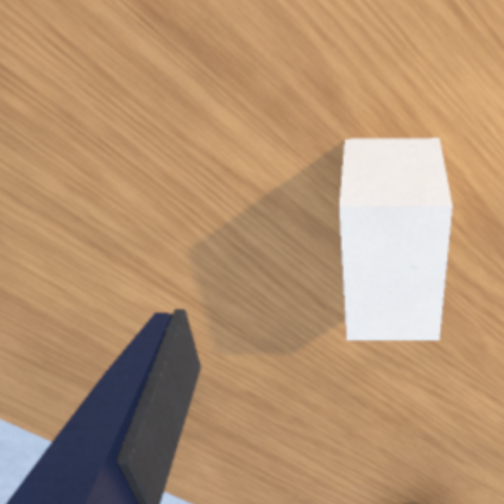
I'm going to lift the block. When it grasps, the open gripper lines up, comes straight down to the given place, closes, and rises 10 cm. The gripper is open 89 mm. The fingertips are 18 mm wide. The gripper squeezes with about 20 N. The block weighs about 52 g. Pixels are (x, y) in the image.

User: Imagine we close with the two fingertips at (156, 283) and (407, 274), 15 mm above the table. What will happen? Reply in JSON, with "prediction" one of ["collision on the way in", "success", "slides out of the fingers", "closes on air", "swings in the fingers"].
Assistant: {"prediction": "collision on the way in"}
